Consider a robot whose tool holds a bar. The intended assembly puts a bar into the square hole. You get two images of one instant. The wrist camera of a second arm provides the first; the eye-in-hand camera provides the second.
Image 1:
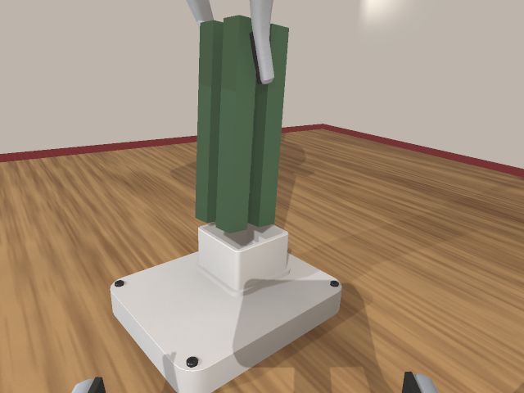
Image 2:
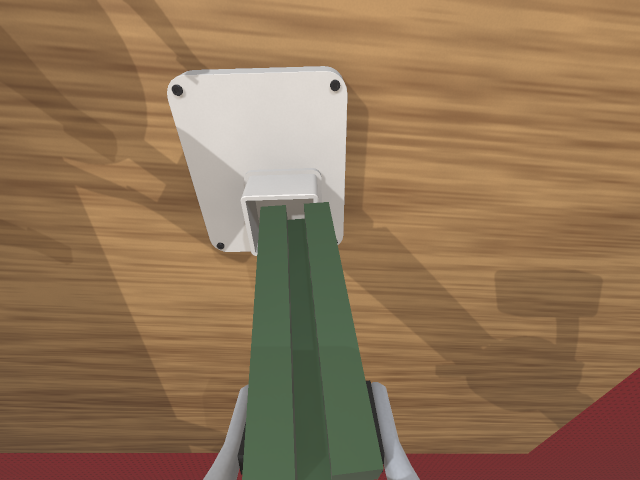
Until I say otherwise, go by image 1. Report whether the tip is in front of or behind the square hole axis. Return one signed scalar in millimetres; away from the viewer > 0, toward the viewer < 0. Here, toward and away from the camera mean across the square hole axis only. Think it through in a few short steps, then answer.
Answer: Image 1: tip at (234, 220), square hole at (243, 229)
Image 2: tip at (297, 230), square hole at (282, 227)
Let g be the gap along the axis, d the offset away from image 1's camera, and s the offset to the right in image 1
s ≈ -4.6 mm
In image 1 it looks 4.7 mm out along the axis: 0.91 g + 0.42 d + 0.01 s = 4.7
In image 2 it looks 6.9 mm across the axis (right is positive): 0.89 d - 0.46 s = 6.9
Solving: g = 2.7 mm, d = 5.4 mm
So: 5.4

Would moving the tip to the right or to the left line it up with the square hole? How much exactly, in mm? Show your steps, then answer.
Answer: Tip at (234, 220), square hole at (243, 229)
Gap along the axis ≈ 2.8 mm
Pushed straight in, it lands at (234, 225)
Its miss has a component of 8.7 px to the left
Scale that way ≈ 1.9 px/mm
Offset = 8.7 / 1.9 = 4.6 mm
So: right, 4.6 mm

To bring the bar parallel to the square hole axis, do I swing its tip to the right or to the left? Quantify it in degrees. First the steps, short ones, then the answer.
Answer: Tip at (234, 220)
50 mm back along its center line: (239, 125)
If it were straight, that would be at (235, 126)
The difference has a component of 3.5 px to the right
At about 2.03 px/mm, that's 3.5 / 2.03 = 1.7 mm
Its rear end leans asin(1.7 / 50) = 2° that way, so its tip points to the left
So: right, 2 degrees

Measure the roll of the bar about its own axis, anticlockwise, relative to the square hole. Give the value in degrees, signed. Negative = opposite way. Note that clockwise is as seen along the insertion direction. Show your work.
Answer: Across its tip, its midline runs from (211, 225) to (255, 216)
Matched to the square hole, that would run from (211, 225) to (255, 216)
So it's rolled about 0°
So: 0

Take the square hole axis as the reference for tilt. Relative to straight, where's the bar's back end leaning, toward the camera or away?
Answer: It's leaning away from the camera.

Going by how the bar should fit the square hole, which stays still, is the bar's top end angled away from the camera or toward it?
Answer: The top end is angled 7 degrees away from the camera.
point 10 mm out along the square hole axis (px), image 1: (243, 212)
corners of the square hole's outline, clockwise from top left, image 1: (202, 227), (247, 213), (284, 232), (238, 249)
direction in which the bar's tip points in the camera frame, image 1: [-0.06, 0.97, 0.23]
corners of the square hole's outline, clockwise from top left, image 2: (245, 200), (313, 198), (315, 251), (255, 253)
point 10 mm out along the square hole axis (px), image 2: (281, 240)
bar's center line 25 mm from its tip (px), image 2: (299, 269)
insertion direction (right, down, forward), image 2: [-0.03, -0.60, 0.80]
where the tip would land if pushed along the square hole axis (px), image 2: (297, 226)
